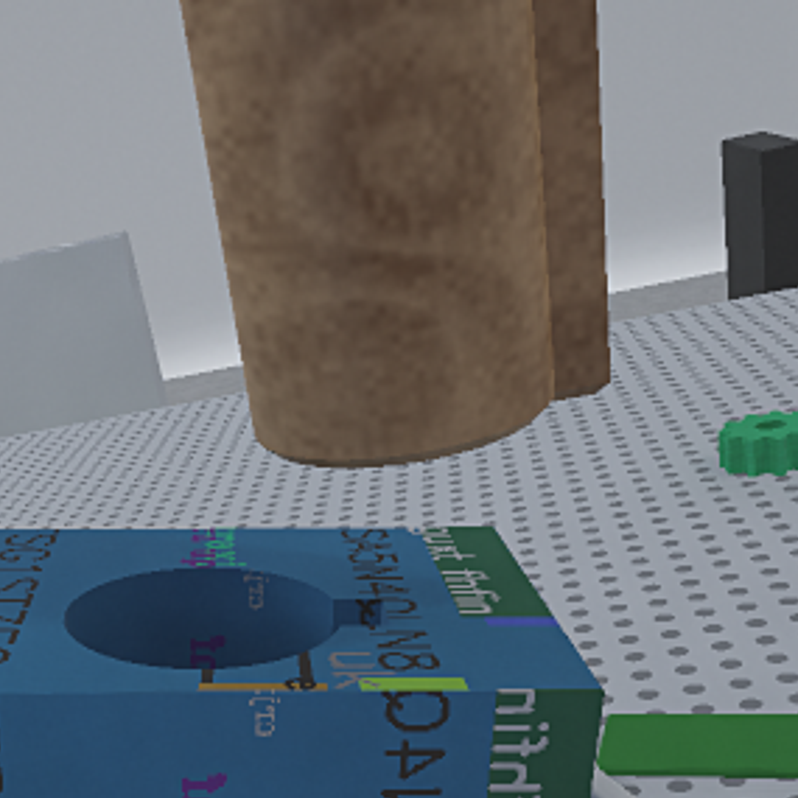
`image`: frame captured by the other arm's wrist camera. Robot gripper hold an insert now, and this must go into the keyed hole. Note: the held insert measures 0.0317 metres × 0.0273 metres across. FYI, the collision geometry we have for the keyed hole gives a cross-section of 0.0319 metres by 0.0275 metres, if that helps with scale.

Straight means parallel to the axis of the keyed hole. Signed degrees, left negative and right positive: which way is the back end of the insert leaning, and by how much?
-10°

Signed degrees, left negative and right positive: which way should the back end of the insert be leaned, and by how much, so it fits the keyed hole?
+10°

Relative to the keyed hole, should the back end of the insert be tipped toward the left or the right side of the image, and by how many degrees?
Toward the right side, 10 degrees

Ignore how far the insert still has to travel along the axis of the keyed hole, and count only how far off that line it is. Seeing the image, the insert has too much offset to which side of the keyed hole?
The right

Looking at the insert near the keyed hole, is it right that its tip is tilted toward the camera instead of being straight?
No

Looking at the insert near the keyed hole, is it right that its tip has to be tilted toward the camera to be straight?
Yes
